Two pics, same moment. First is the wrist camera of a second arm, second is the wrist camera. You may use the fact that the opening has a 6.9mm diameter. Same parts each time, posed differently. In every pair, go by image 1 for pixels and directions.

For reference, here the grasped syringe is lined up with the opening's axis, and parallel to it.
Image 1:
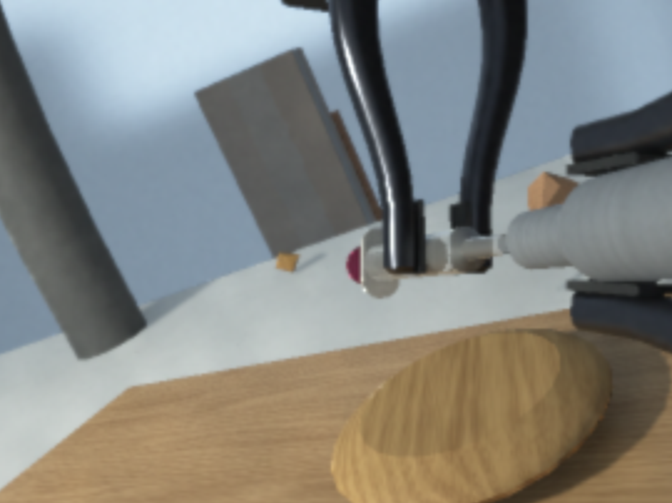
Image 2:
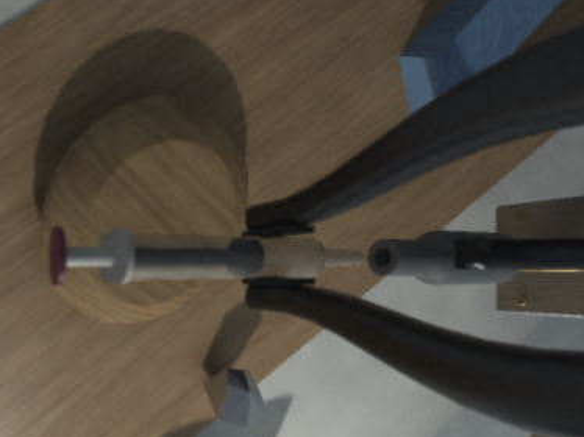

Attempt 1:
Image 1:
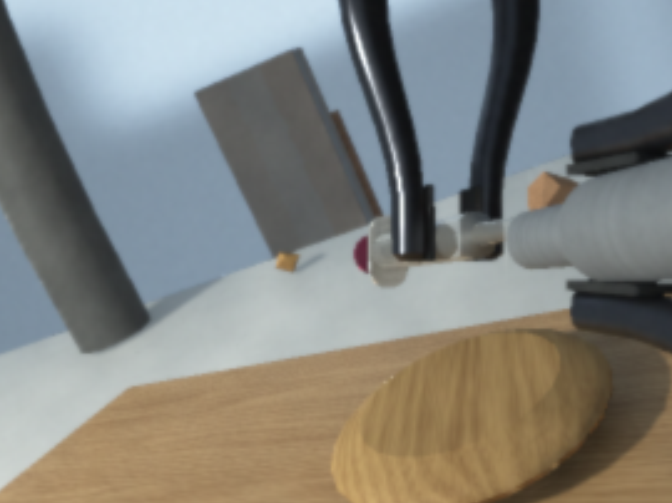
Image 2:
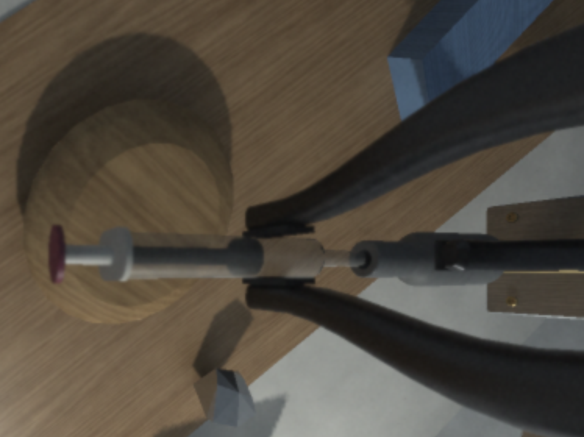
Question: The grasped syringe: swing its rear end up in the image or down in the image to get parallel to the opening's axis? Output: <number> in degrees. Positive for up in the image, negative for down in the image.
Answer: 0

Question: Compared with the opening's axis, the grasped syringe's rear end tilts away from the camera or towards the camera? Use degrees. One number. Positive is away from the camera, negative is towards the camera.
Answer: +1
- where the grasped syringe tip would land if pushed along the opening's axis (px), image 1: (530, 225)
